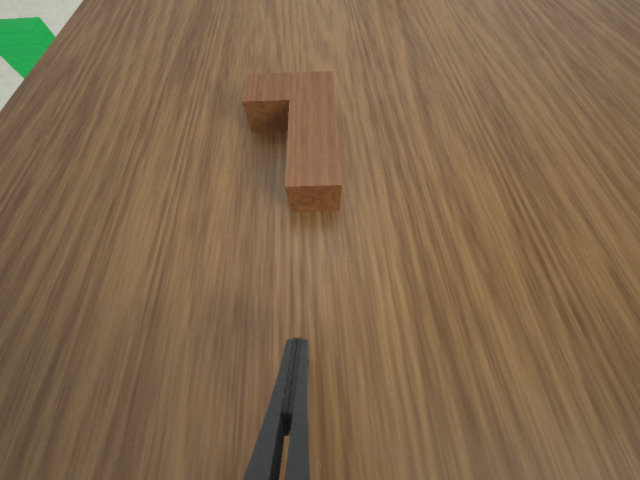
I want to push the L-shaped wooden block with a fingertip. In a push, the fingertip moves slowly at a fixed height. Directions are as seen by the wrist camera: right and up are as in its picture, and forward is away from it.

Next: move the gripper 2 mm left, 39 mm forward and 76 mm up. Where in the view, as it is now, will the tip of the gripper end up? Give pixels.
[300, 165]

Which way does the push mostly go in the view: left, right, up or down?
up

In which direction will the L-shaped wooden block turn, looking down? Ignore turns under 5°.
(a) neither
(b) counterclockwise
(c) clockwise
a

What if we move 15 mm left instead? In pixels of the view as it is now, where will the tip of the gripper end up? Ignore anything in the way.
[256, 347]

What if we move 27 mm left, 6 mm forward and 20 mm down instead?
[230, 392]

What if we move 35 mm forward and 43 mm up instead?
[304, 230]

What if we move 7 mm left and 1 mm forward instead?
[277, 346]
